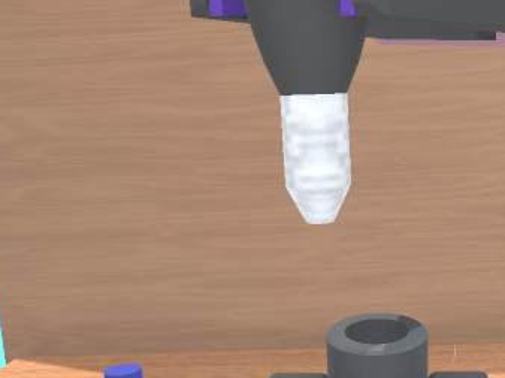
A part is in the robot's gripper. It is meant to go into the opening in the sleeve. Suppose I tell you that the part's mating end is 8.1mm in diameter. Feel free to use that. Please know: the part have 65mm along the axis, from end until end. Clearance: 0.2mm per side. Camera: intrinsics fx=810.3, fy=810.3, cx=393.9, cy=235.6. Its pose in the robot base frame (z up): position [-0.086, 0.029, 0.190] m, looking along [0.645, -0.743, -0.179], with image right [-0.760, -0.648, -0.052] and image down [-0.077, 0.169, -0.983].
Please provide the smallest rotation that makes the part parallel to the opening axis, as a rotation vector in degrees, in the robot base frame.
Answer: [-4, -5, 0]
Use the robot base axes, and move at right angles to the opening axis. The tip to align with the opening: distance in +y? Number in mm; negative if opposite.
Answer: -6
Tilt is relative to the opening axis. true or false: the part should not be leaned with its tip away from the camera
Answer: false
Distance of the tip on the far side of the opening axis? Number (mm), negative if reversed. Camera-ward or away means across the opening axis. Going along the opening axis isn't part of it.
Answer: -1
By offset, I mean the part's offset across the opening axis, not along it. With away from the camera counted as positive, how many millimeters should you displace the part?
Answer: 1 mm
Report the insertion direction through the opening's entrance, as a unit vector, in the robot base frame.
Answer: [0.10, -0.06, -0.99]
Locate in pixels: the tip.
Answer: (320, 221)
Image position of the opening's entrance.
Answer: (376, 330)
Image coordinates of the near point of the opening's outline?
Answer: (378, 344)
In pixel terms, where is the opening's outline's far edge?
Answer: (375, 318)
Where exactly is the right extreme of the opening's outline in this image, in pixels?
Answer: (408, 329)
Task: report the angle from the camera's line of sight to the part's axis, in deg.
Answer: 81 degrees
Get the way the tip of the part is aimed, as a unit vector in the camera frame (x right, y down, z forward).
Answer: [0.03, 0.98, 0.19]
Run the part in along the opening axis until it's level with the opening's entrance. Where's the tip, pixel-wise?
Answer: (325, 336)
